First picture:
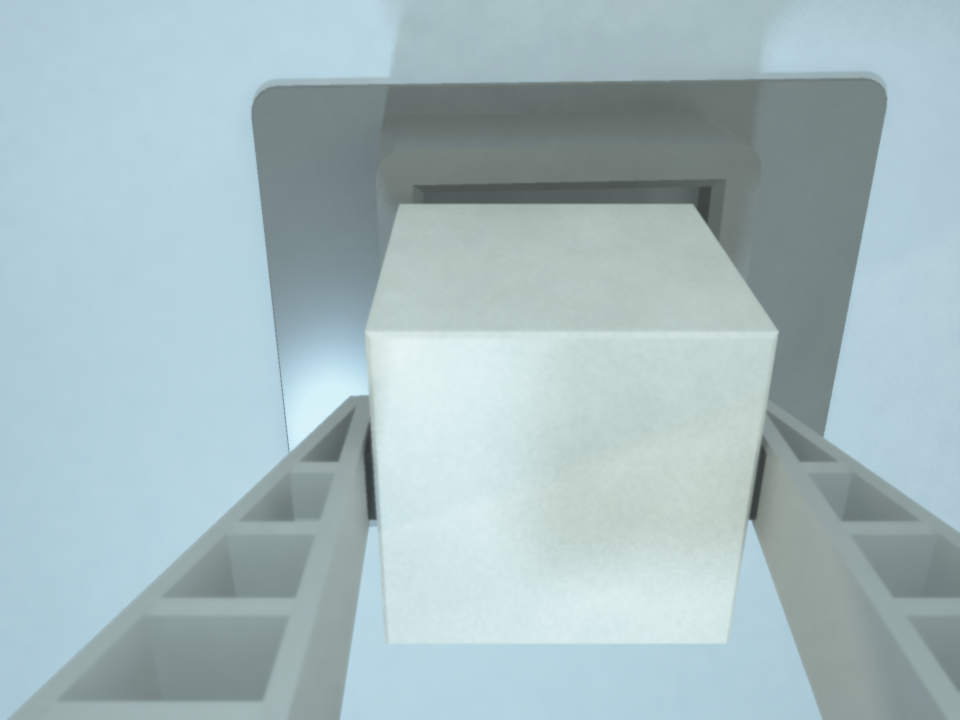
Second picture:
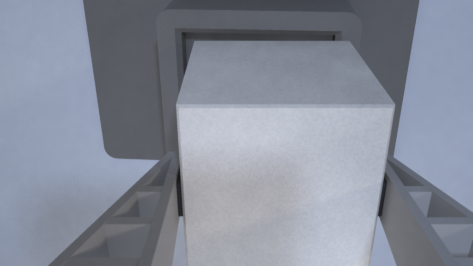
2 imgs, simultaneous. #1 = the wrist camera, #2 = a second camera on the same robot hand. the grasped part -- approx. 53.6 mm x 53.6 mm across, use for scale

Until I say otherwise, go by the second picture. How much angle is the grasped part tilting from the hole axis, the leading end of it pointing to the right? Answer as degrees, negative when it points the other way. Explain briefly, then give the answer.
Leading end at [269, 110]
50 mm back along its center line: [279, 183]
If it were straight, that would be at [266, 184]
The difference has a component of 13.0 px to the right
At about 3.58 px/mm, that's 13.0 / 3.58 = 3.6 mm
Its rear end leans asin(3.6 / 50) = 4° that way, so its leading end points to the left
=> -4
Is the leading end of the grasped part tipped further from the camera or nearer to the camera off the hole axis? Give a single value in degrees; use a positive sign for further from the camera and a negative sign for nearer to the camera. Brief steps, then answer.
If it were straight, the grasped part would be seen about 24° from end-on
It's seen about 24° from end-on
Its rear end leans 24 - 24 = 0°
=> 0
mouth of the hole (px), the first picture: [564, 326]
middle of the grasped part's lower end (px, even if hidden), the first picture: [541, 334]
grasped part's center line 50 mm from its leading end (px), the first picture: [560, 478]
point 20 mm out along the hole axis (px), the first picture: [581, 371]
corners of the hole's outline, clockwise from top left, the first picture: [423, 195], [714, 189], [686, 438], [431, 448]
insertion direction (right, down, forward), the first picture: [-0.07, -0.45, 0.89]
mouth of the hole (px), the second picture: [256, 106]
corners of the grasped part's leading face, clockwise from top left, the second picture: [196, 42], [346, 42], [333, 171], [201, 171]
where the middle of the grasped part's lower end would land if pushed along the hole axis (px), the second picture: [269, 106]
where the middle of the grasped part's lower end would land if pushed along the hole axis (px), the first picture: [539, 327]
